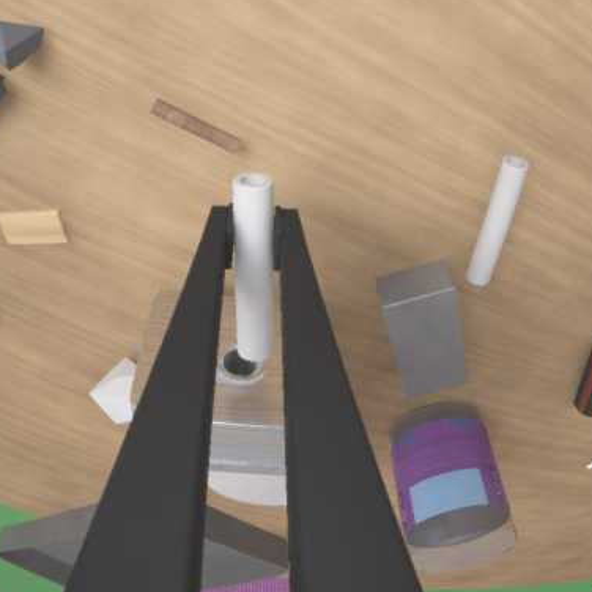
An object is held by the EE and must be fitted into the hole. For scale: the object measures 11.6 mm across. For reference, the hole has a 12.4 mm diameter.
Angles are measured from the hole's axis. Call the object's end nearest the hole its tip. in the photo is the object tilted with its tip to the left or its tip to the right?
right
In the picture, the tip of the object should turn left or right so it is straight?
left
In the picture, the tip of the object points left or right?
right
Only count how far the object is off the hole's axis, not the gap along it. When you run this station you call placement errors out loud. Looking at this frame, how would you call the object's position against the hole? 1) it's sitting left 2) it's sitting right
2
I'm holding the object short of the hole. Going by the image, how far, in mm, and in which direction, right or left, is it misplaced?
4.4 mm, right
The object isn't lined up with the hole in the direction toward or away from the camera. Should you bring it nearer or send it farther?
Farther
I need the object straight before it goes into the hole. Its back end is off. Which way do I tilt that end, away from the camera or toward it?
Toward the camera.
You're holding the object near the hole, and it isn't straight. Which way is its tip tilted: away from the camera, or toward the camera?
toward
